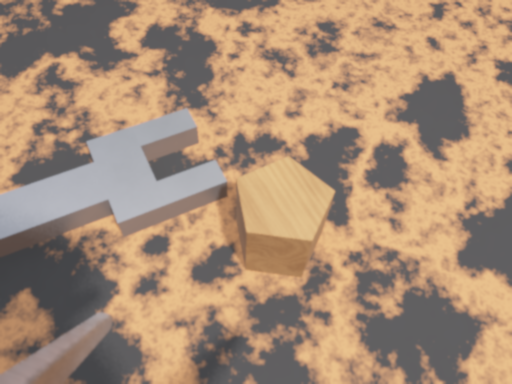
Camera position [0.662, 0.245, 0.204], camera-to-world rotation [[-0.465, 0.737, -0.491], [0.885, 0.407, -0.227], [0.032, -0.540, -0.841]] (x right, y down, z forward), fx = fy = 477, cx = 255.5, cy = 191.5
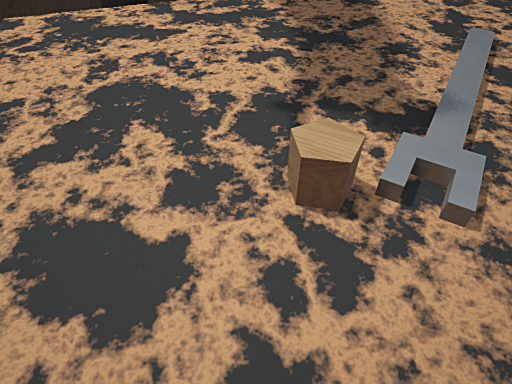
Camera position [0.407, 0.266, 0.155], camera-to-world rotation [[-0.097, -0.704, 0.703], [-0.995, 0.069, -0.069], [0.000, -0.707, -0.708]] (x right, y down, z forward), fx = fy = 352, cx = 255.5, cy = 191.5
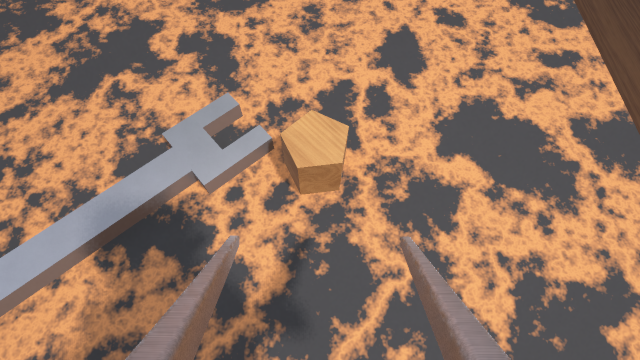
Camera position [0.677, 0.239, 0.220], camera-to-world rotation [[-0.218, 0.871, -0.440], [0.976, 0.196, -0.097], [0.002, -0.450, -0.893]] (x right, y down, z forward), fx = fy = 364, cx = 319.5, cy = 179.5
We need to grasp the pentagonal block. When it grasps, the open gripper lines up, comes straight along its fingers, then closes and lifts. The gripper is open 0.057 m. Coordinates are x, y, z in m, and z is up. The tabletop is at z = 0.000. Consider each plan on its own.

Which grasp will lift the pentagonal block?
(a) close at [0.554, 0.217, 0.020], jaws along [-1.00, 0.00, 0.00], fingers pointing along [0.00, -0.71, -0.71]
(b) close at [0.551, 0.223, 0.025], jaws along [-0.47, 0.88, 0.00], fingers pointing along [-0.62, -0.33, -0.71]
(a)

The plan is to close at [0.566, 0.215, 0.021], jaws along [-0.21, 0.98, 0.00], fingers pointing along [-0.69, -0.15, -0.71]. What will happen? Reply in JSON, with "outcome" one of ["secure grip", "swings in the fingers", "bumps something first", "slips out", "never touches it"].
{"outcome": "secure grip"}

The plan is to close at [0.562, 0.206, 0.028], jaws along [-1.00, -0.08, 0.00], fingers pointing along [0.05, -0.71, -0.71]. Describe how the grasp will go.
It's held firmly, and lifts cleanly.

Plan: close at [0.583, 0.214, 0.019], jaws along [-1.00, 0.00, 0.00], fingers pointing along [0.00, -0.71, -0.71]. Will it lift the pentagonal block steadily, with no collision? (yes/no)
no

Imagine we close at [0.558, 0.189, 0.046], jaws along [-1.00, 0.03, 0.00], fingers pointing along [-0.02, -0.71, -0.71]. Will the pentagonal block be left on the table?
Yes

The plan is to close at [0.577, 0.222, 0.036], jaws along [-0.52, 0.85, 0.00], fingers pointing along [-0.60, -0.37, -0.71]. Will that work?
No

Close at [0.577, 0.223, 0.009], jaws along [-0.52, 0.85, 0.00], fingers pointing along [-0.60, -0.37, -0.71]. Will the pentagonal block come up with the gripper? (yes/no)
no
